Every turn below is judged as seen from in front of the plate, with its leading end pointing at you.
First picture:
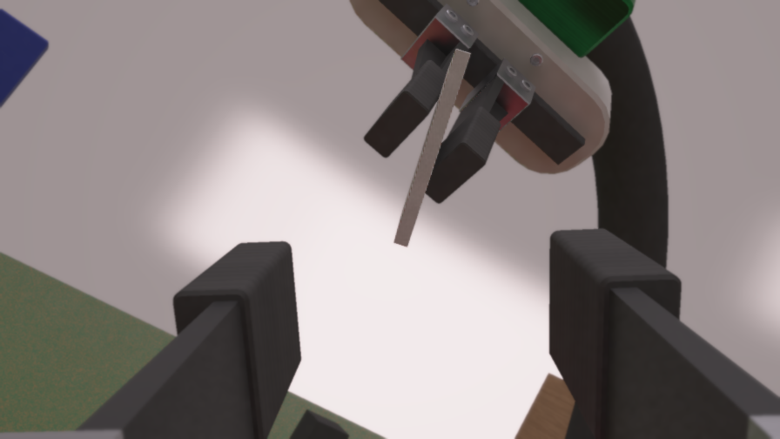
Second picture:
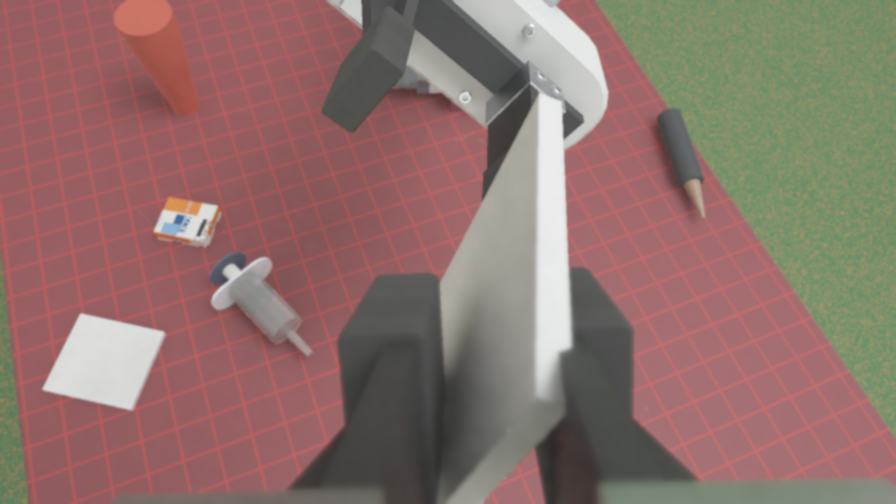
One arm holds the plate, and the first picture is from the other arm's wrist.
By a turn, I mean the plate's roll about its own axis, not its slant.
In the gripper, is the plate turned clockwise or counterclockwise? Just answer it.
Counterclockwise
